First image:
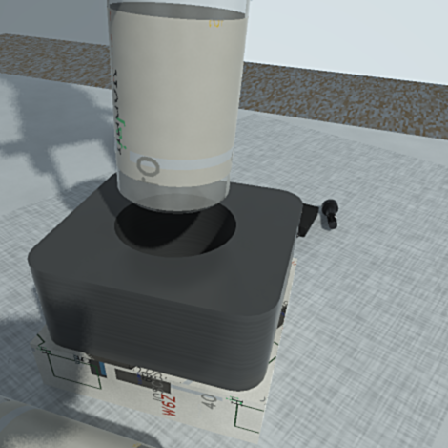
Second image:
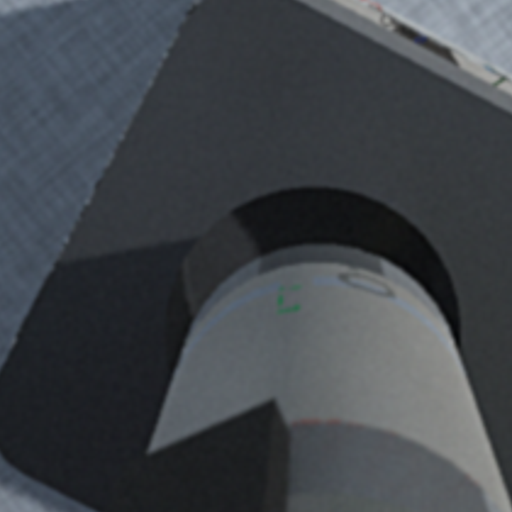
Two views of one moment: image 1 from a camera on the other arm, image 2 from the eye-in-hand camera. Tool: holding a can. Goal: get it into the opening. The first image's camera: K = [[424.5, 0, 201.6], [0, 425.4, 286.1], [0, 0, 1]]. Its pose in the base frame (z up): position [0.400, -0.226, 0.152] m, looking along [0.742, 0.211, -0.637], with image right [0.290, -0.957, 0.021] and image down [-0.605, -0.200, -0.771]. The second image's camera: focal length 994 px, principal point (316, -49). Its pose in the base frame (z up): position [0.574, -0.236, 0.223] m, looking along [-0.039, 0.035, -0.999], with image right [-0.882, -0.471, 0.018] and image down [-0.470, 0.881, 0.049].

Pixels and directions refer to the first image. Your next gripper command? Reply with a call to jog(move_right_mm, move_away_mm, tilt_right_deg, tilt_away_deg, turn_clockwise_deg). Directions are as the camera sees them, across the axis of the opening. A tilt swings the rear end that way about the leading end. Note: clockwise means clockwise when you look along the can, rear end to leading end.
jog(0.5, 0.8, -3, -1, 0)
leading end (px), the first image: (173, 189)
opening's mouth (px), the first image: (175, 222)
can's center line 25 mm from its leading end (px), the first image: (175, 121)
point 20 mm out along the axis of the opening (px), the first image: (174, 175)
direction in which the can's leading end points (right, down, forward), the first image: [-0.07, 0.79, 0.61]
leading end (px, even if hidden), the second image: (319, 379)
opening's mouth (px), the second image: (313, 332)
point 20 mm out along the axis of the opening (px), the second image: (315, 392)
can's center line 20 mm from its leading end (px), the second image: (320, 445)
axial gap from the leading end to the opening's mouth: 15 mm
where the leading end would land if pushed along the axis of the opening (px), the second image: (317, 336)
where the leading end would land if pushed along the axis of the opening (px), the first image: (174, 223)
